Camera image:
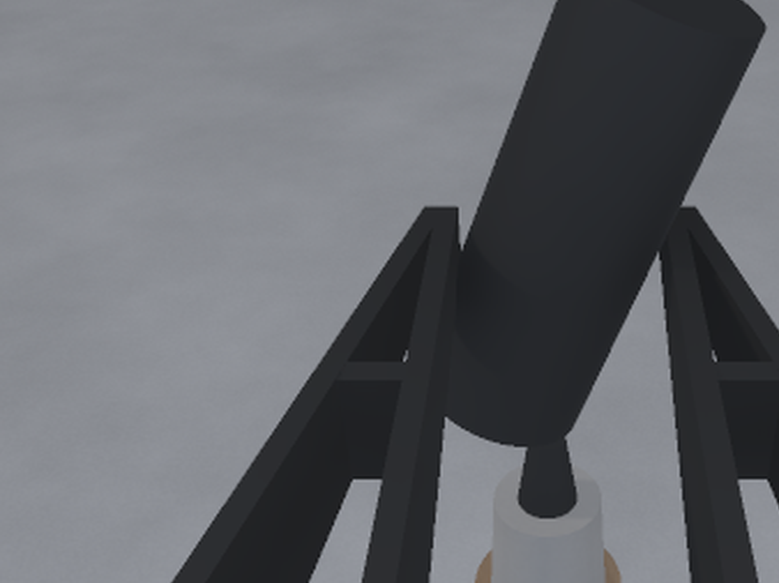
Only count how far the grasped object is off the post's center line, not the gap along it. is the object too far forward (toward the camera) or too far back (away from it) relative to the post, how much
too far forward, 8 mm
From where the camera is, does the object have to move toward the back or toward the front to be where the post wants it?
back
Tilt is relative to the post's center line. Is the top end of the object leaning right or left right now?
Right
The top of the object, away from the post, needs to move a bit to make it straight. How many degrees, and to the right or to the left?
20° to the left
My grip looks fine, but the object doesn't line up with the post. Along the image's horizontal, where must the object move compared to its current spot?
To the right of it.
